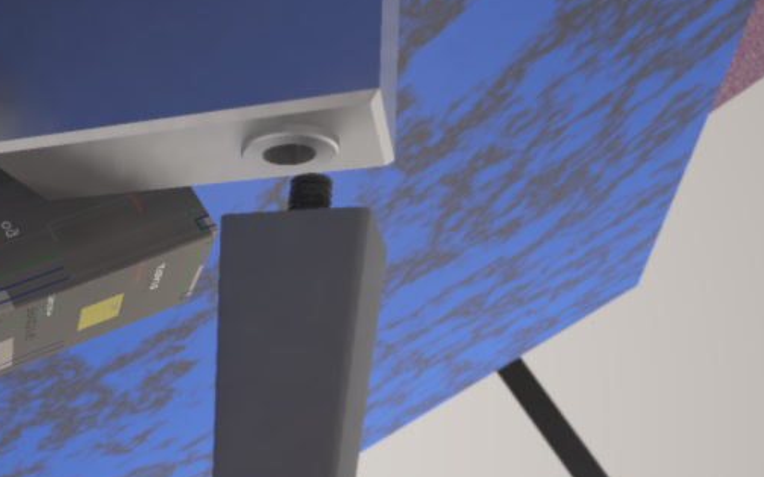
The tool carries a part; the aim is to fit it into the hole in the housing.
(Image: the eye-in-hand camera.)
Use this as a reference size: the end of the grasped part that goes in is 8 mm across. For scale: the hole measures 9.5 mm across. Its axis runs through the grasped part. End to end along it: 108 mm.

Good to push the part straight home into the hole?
Not yet. Tilt the part's tail end 3° right, pivoting on its tip. Move the part 4.2 mm left and 4.5 mm closer to the camera. Then push it straight in.
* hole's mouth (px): x=289, y=155
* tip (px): x=311, y=180
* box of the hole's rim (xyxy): [262, 144, 316, 165]
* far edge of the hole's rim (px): x=289, y=165
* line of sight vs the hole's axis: 68°
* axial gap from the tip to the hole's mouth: 3.1 mm
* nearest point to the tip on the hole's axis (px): x=288, y=172
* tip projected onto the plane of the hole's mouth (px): x=312, y=164
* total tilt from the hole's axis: 3°
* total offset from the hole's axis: 6.1 mm
